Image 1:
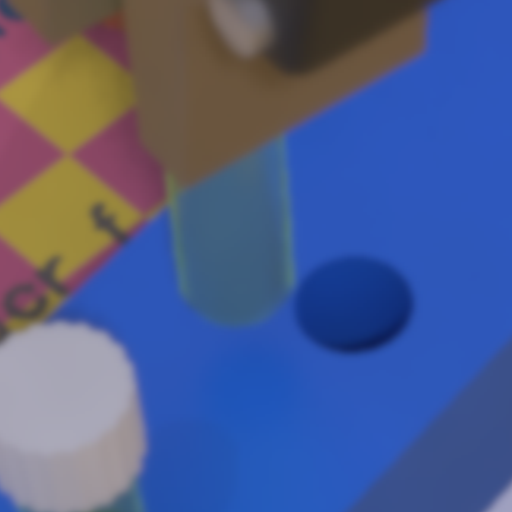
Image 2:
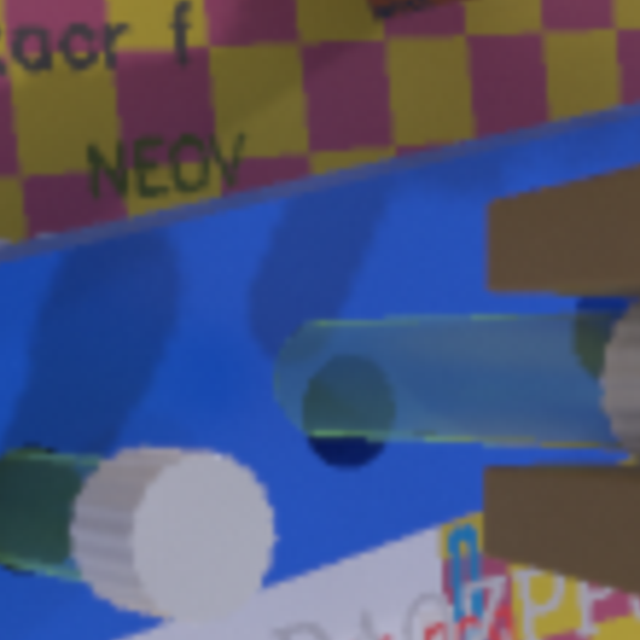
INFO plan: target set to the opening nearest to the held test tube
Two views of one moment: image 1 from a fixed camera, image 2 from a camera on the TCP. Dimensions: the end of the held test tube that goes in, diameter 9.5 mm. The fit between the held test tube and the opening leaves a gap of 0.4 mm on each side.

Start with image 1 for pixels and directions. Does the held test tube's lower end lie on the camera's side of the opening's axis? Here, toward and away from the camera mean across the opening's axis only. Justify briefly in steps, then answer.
Image 1: leading end at (237, 285), opening at (353, 304)
Image 2: leading end at (315, 378), opening at (349, 411)
Let g be the gap along the axis, d the offset away from image 1's camera, and s the offset to the right in image 1
s ≈ -9.6 mm
In image 1 it looks 2.3 mm out along the axis: 0.59 g + 0.81 d + 0.03 s = 2.3
In image 2 it looks -2.7 mm across the axis (down is positive): -0.88 d + 0.48 s = -2.7
Solving: g = 7.4 mm, d = -2.2 mm
Answer: yes

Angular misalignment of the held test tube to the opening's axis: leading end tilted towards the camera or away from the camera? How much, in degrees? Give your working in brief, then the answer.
If it were straight, the held test tube would be seen about 37° from end-on
It's seen about 38° from end-on
Its tail end leans 38 - 37 = 1° away from the camera, so its leading end points towards the camera
Answer: 1° towards

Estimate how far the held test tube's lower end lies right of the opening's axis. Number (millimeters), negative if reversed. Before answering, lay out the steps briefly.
Leading end at (237, 285), opening at (353, 304)
Gap along the axis ≈ 7.4 mm
Pushed straight in, it lands at (244, 337)
Its miss has a component of 112.1 px left
Scale that way ≈ 11.7 px/mm
Offset = 112.1 / 11.7 = 9.6 mm
Answer: -9.6
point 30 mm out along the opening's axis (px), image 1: (335, 76)
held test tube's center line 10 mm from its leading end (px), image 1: (230, 209)
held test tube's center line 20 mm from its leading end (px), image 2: (483, 379)
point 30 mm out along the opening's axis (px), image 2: (594, 424)
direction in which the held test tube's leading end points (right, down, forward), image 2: [-0.54, -0.02, 0.84]
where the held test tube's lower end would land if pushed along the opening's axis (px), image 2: (264, 376)
